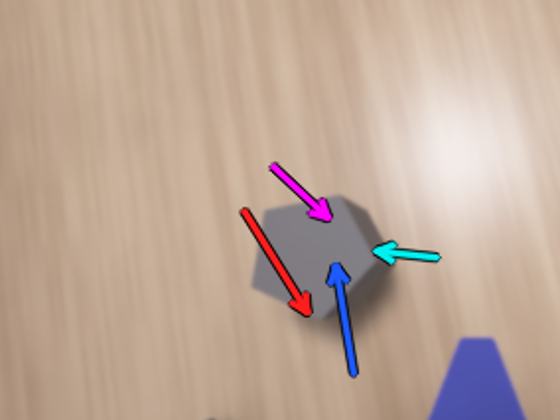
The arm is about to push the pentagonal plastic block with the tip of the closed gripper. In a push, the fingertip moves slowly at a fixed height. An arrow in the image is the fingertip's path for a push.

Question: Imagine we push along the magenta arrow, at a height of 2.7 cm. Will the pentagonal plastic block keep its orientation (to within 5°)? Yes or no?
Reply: No
